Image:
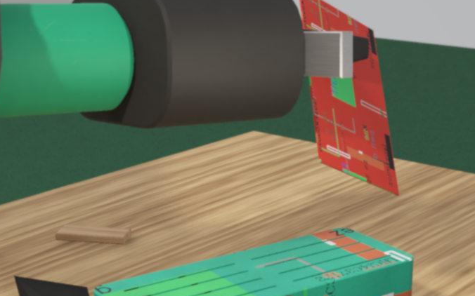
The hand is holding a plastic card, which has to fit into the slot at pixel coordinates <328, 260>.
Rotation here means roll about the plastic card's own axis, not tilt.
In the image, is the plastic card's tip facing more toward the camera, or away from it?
toward

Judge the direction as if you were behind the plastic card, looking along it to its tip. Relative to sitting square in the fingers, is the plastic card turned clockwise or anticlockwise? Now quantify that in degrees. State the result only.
8.6 degrees anticlockwise

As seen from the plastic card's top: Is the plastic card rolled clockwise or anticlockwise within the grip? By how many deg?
8.6 degrees anticlockwise

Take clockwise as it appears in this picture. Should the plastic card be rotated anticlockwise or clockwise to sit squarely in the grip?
anticlockwise

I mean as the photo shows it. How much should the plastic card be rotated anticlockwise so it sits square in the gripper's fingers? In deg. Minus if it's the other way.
8.6
